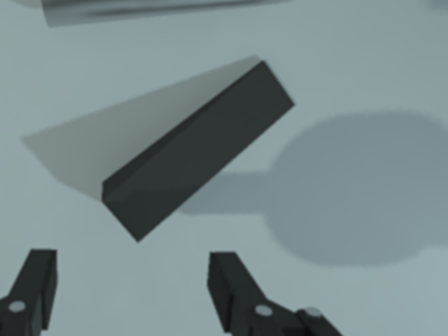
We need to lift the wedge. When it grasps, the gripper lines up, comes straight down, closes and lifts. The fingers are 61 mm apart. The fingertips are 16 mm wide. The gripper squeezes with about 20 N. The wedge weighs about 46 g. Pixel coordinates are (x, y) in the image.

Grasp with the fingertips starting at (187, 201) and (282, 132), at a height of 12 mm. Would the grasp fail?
Yes.
